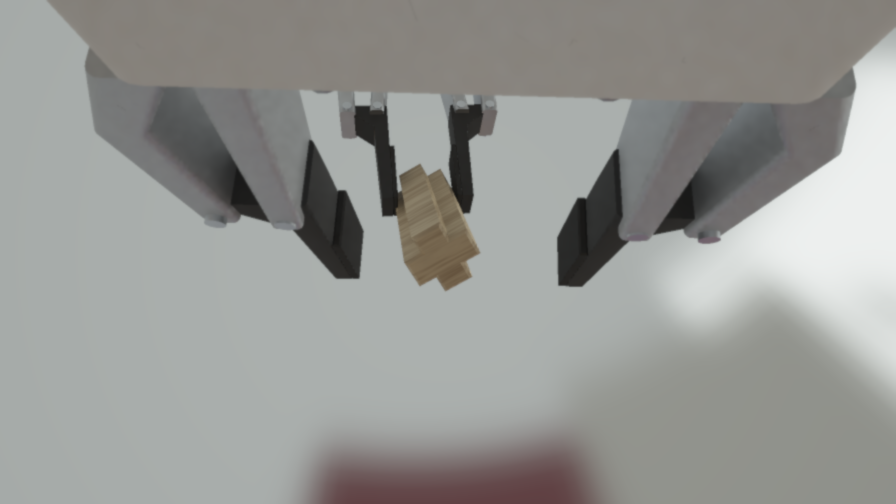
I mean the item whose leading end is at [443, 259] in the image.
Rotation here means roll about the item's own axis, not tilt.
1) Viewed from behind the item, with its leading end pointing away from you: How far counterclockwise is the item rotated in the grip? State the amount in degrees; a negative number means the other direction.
-29
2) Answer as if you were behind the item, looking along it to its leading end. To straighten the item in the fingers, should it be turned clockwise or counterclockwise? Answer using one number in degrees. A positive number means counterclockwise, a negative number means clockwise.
29
